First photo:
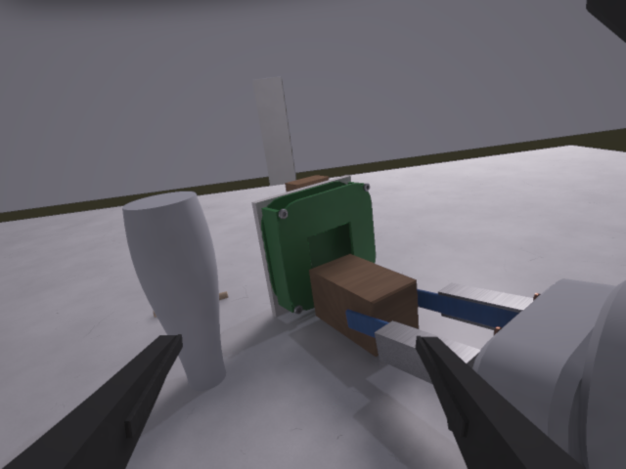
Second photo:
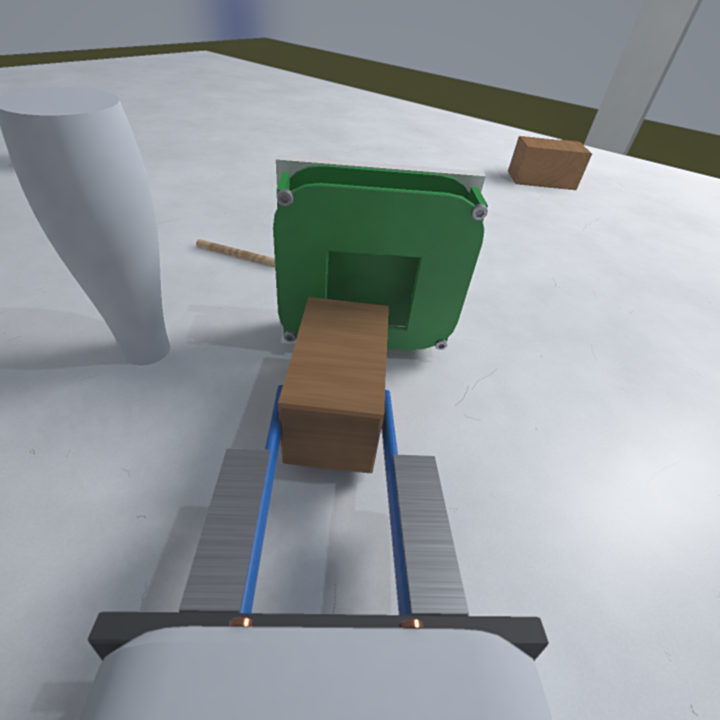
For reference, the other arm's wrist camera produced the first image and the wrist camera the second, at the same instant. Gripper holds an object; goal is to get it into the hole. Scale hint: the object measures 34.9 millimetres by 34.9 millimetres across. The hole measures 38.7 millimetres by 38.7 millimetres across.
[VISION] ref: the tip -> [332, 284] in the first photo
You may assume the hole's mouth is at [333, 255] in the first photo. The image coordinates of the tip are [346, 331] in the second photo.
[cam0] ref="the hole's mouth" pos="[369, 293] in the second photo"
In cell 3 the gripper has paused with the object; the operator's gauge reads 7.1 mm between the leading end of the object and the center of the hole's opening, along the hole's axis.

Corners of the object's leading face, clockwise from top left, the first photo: [309, 270], [348, 255], [352, 296], [315, 313]
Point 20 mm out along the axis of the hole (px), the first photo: [352, 262]
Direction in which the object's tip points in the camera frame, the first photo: [-0.54, -0.20, 0.82]
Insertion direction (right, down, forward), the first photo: [-0.62, -0.18, 0.77]
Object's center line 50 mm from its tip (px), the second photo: [333, 414]
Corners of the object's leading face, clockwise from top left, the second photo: [311, 298], [385, 306], [377, 361], [310, 353]
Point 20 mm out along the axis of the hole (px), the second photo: [371, 321]
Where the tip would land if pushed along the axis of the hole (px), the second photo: [346, 321]
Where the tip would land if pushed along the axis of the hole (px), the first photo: [325, 281]

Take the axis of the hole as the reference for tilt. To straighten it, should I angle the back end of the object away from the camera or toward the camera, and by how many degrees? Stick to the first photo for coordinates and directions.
Away from the camera, 4 degrees

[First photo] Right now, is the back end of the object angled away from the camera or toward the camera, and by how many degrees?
Toward the camera, 4 degrees

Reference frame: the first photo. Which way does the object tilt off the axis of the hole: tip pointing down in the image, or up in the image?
Up

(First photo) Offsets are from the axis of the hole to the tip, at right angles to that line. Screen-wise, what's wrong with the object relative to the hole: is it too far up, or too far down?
It's too far down on the screen.

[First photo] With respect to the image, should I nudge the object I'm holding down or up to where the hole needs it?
up

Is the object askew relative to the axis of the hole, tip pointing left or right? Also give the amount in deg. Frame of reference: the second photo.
Right, 5 degrees

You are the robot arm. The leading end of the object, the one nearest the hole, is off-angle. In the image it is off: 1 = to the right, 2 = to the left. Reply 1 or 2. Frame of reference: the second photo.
1
